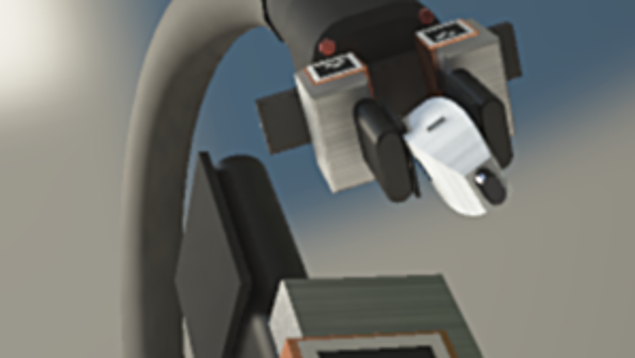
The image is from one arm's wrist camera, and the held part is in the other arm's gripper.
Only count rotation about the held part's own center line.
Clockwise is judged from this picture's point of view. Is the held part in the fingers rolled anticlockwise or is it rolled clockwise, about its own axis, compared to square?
Anticlockwise

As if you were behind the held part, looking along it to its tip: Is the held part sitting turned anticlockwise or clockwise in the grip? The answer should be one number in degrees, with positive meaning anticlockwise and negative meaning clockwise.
-19
